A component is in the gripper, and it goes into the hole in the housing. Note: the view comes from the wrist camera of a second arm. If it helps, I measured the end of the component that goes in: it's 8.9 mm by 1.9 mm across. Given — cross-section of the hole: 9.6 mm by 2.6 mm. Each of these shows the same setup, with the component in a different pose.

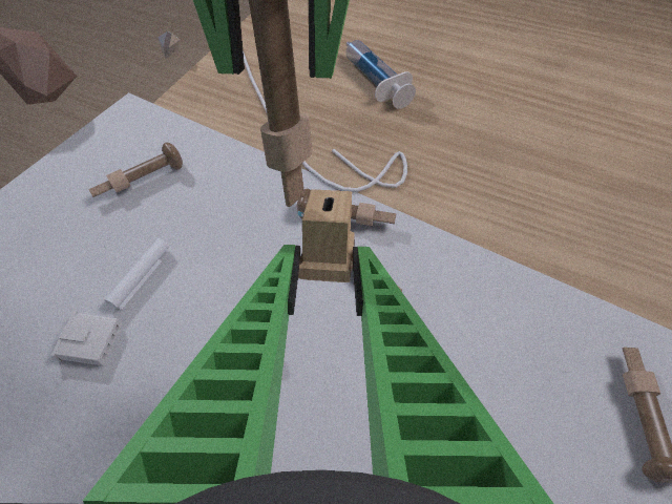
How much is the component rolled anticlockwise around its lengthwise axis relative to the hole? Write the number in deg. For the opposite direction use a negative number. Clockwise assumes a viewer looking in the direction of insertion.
-26
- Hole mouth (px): (328, 204)

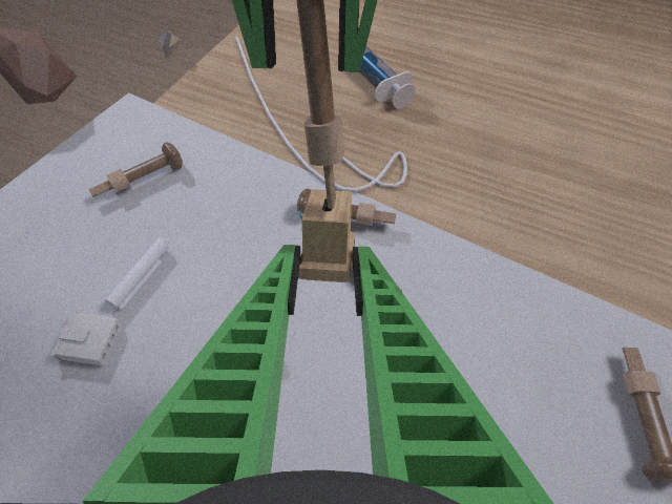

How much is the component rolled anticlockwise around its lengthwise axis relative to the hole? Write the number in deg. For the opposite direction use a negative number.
0
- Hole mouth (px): (328, 204)

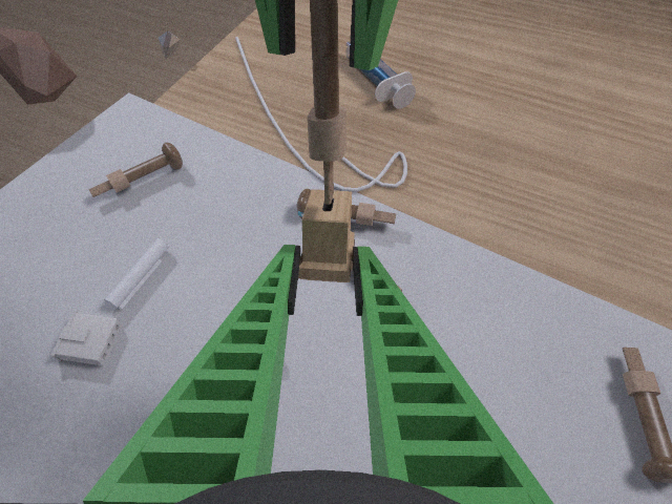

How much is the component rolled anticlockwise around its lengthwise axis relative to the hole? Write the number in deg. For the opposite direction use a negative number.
-1
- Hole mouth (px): (328, 204)

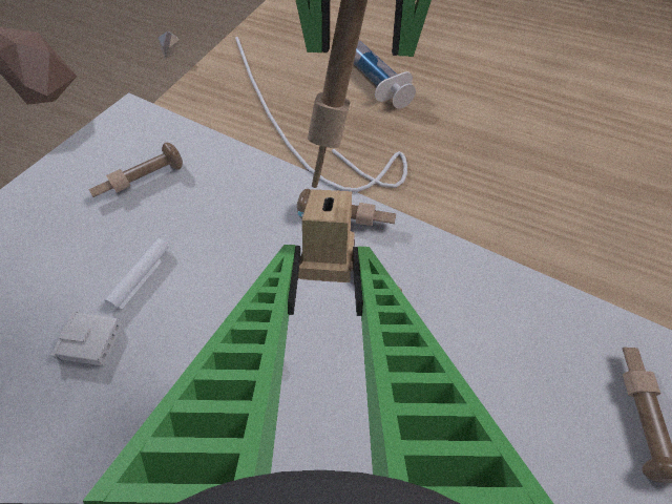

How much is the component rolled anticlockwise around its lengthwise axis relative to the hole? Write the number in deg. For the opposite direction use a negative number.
0
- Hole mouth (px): (328, 204)

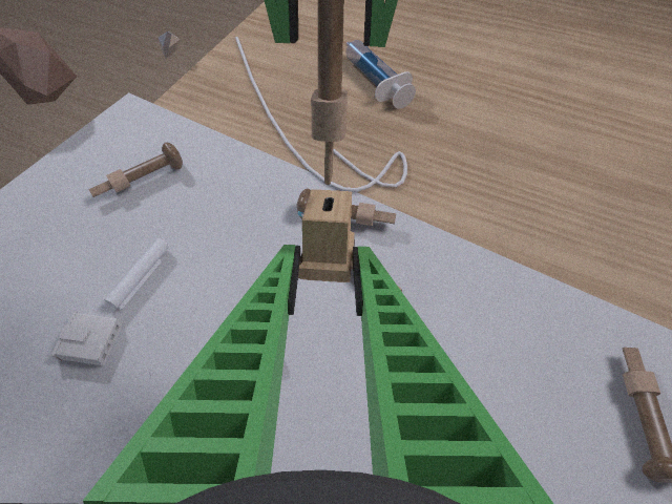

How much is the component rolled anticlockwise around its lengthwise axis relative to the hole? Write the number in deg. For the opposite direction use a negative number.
0
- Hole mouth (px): (328, 204)

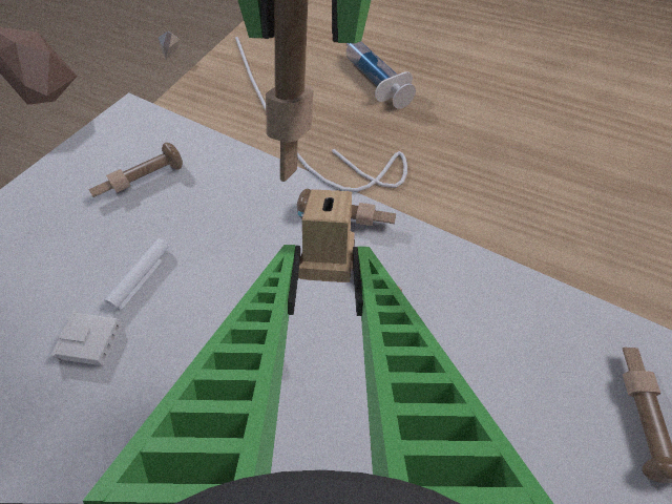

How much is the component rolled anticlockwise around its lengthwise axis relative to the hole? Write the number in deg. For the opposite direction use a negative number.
-18
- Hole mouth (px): (328, 204)

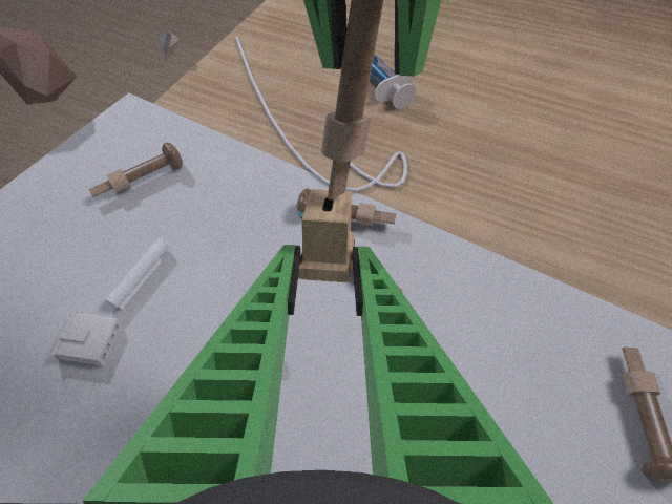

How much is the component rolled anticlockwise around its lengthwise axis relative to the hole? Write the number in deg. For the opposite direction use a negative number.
-30
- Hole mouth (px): (328, 204)

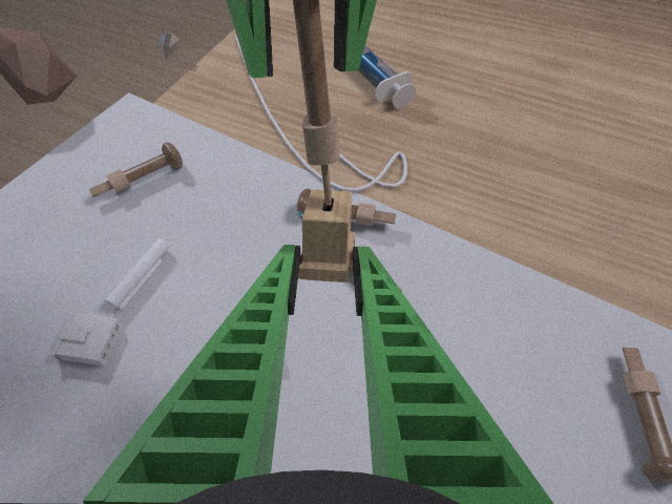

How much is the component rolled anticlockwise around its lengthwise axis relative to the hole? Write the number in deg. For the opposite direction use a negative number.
6
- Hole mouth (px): (328, 204)
